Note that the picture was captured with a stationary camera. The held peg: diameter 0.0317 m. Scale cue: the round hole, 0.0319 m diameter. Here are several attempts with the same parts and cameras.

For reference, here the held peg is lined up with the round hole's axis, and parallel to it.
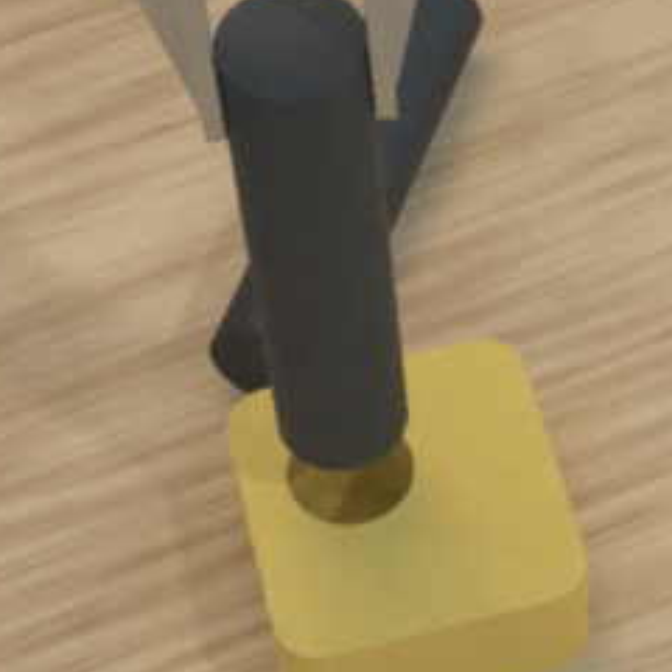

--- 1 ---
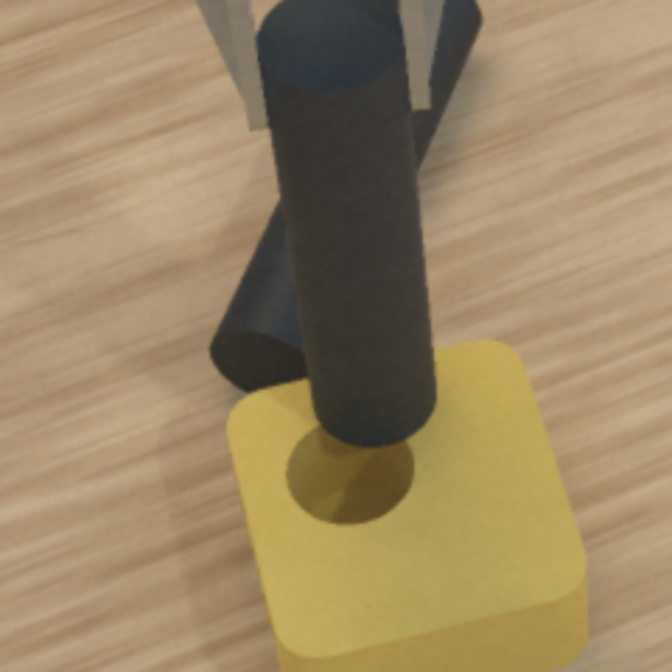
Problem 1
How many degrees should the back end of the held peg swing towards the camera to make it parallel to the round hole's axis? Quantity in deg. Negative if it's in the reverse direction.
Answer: 0.0
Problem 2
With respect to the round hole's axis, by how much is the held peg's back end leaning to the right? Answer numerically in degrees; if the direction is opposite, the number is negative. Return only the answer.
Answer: 0.0
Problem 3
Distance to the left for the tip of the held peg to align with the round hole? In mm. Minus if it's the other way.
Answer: 8
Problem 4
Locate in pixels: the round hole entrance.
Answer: (350, 470)

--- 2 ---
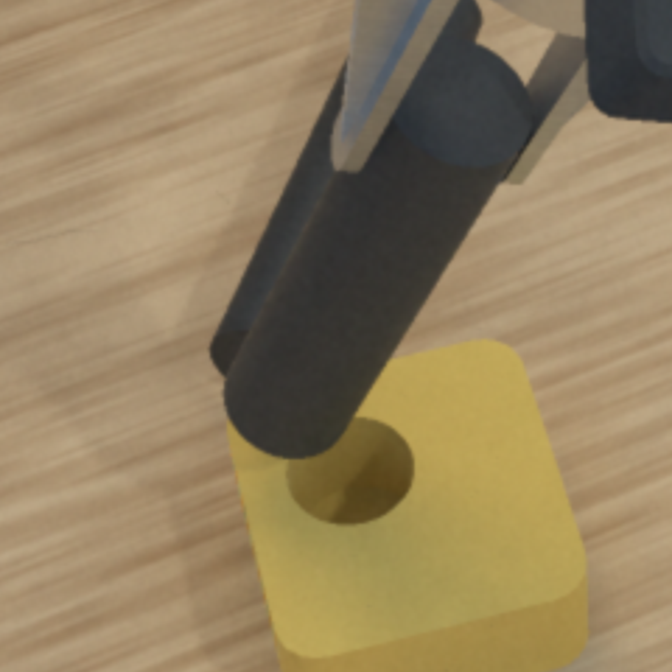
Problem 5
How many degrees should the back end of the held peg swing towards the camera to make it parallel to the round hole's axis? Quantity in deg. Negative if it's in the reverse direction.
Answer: -9.9
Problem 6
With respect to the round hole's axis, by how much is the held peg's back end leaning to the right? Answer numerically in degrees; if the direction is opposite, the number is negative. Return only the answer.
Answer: 19.5
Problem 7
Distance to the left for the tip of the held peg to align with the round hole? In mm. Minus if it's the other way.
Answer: -13
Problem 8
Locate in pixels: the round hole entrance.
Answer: (350, 470)

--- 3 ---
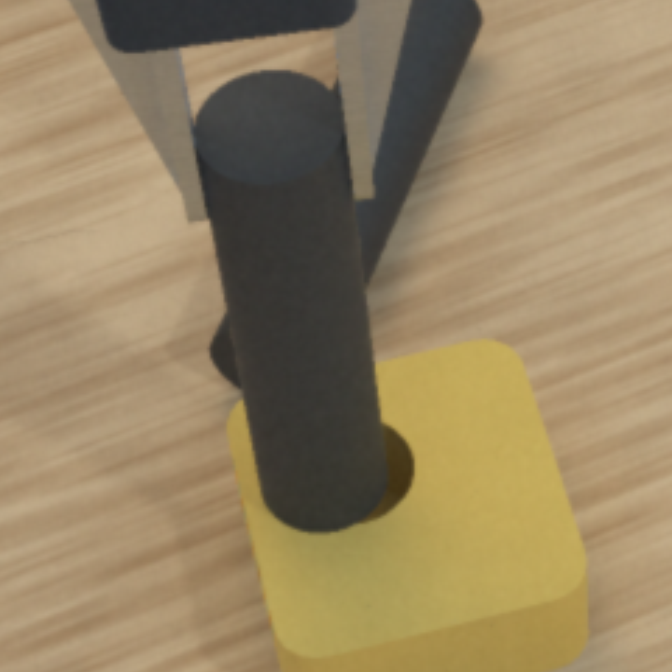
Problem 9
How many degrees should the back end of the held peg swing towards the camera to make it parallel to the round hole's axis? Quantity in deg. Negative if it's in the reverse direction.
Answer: 0.0
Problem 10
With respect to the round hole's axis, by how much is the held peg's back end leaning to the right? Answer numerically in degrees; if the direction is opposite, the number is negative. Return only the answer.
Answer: 0.0
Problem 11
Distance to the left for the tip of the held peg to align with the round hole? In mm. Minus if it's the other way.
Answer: -7
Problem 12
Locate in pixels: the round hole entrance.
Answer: (350, 470)

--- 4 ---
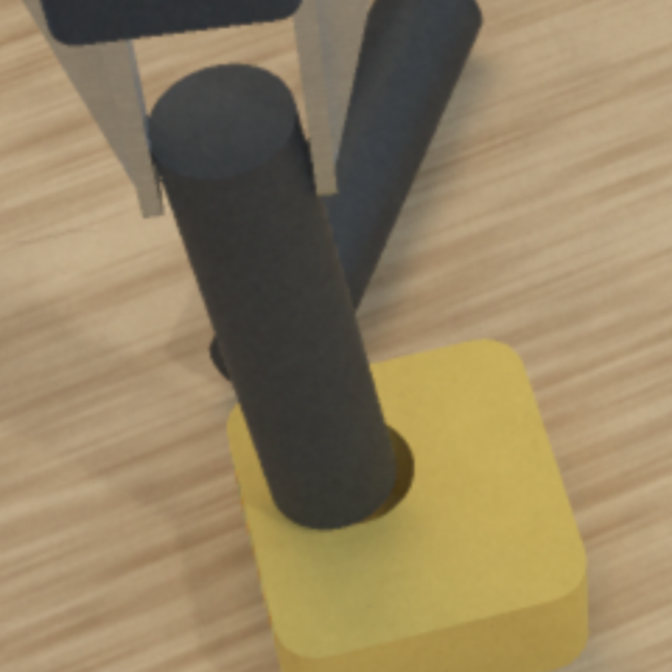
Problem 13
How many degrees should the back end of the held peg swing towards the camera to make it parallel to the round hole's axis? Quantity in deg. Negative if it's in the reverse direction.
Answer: 1.0
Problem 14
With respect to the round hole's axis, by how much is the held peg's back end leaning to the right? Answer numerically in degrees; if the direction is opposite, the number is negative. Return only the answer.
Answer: -5.1
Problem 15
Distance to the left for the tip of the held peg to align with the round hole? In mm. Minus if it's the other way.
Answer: -4
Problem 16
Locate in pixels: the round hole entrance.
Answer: (350, 470)

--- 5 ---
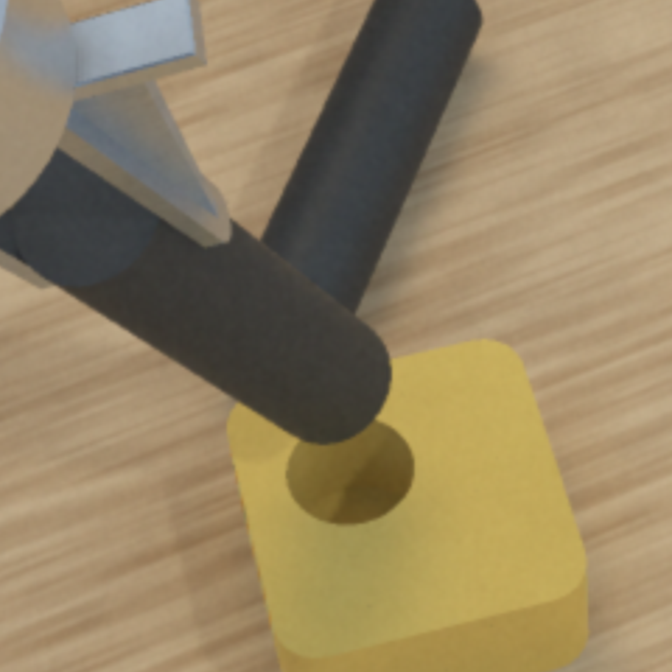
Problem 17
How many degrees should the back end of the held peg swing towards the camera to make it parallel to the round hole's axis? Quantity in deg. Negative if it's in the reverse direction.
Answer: -17.5
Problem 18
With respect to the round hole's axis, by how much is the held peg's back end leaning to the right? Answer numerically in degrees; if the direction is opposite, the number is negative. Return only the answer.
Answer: -18.1
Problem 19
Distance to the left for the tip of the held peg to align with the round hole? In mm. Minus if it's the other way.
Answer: -2
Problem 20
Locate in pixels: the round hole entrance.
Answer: (350, 470)

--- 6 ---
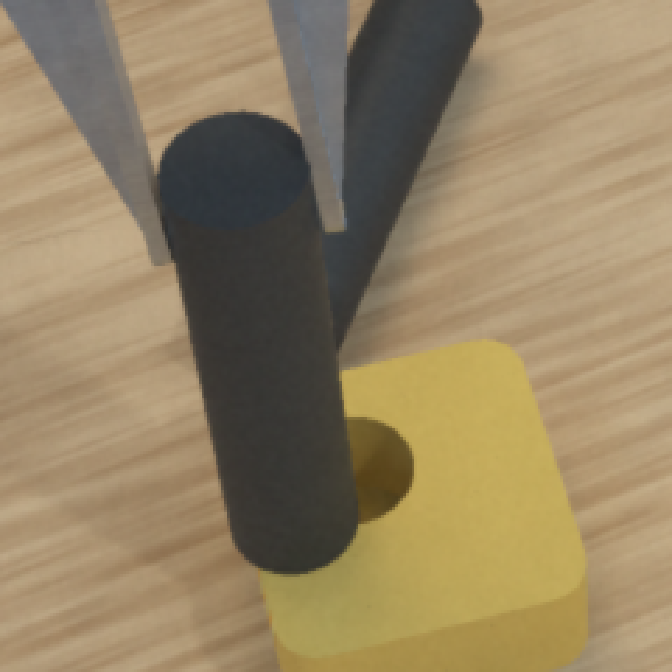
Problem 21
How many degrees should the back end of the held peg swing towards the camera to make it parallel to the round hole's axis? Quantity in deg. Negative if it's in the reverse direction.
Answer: 0.0
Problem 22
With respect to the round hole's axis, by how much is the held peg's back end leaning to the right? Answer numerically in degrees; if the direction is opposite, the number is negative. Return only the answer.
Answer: 0.0
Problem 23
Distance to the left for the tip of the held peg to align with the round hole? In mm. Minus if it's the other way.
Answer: -15
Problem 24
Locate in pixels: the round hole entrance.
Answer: (350, 470)

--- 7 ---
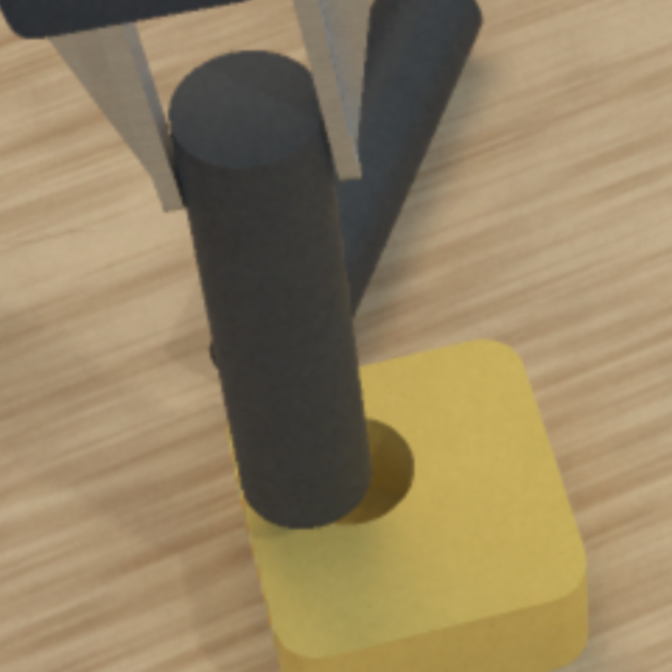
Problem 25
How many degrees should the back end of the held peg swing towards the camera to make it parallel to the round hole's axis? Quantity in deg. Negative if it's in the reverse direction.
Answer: 0.0
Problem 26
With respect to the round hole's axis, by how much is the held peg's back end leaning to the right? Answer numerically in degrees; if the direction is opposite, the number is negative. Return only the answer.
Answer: 0.0
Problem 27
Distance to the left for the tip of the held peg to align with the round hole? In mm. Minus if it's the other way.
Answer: -11
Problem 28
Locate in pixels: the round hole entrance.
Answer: (350, 470)
